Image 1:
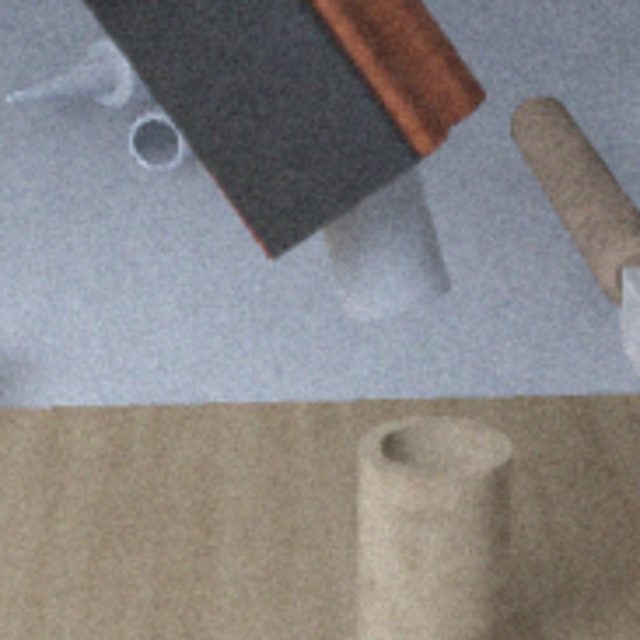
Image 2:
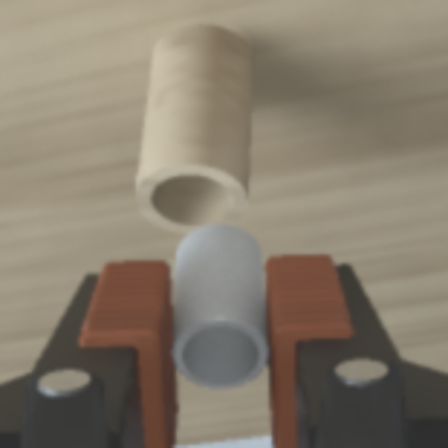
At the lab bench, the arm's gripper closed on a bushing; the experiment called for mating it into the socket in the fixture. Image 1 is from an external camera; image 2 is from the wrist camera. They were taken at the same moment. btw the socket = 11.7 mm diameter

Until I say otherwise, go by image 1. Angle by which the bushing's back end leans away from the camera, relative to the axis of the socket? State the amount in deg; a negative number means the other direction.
8
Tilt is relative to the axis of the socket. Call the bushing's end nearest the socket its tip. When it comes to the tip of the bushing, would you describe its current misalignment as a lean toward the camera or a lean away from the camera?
Toward
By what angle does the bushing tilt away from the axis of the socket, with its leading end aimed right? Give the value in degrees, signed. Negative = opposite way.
16
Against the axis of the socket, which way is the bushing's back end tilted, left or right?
Left
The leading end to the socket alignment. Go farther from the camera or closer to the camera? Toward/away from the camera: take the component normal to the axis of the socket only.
Closer
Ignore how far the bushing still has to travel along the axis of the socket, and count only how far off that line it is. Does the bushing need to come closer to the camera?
Yes.
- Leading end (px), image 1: (399, 301)
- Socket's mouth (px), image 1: (435, 446)
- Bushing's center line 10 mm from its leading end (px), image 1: (372, 210)
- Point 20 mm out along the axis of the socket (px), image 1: (437, 263)
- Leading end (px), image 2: (219, 259)
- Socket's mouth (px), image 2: (191, 200)
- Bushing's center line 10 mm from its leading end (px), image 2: (220, 307)
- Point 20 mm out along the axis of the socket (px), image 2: (182, 320)
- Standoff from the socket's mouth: 14 mm
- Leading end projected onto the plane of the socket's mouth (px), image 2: (224, 178)
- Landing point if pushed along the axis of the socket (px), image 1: (398, 423)
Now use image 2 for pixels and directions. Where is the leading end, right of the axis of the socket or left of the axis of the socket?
Right
